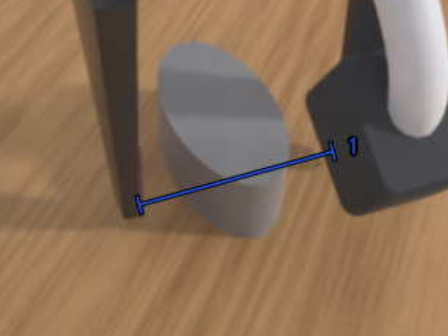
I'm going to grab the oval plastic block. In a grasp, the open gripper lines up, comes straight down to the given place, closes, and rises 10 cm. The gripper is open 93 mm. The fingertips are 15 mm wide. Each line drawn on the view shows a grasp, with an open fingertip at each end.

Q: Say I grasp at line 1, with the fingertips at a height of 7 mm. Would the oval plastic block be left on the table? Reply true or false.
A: false
